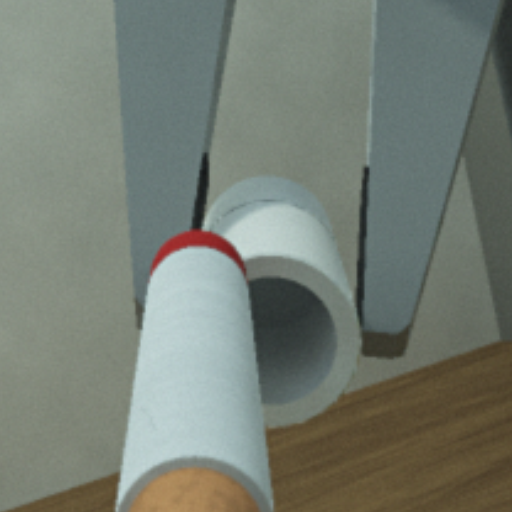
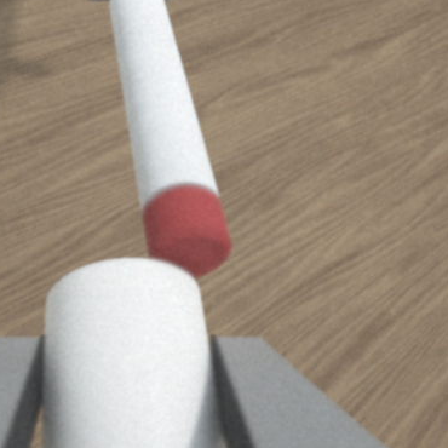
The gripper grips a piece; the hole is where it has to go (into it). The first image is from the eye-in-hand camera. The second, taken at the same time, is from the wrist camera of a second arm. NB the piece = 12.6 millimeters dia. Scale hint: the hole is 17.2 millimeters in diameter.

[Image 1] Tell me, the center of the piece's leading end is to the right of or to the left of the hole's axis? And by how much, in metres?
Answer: left, 0.0097 m
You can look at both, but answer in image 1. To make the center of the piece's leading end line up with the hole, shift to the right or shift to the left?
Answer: right
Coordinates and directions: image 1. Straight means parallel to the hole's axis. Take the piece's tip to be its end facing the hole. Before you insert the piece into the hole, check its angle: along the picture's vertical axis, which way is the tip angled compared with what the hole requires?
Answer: Up
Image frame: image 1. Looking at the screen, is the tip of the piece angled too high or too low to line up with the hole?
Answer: Too high
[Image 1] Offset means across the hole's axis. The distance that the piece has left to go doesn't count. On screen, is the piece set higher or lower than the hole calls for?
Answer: higher
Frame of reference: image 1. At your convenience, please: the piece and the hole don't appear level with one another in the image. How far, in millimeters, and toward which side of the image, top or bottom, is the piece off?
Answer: Toward the top, 9.0 mm
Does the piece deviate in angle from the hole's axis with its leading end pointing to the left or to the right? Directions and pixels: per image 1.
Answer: left
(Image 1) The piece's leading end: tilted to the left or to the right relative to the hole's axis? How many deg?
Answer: left, 2°
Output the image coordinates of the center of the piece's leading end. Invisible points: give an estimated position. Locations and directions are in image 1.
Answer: [198, 275]
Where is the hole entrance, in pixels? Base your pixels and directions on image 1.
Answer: [272, 341]
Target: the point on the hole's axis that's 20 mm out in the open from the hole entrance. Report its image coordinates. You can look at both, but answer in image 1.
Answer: [274, 390]
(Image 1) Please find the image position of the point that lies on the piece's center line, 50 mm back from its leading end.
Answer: [196, 427]
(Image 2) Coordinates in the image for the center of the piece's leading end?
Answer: [191, 258]
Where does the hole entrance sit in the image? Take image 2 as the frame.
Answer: [123, 300]
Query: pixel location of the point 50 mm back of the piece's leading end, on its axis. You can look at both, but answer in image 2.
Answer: [147, 56]
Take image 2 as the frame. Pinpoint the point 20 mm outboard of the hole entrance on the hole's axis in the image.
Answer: [116, 196]
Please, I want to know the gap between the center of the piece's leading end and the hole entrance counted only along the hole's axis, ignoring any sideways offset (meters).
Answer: 0.0014 m
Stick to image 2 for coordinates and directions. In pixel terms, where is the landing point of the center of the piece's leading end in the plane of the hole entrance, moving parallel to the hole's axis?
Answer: [193, 266]
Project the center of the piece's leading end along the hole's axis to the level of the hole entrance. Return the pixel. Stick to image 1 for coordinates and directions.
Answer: [198, 272]
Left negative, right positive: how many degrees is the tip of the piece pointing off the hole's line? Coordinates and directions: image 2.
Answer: 3°
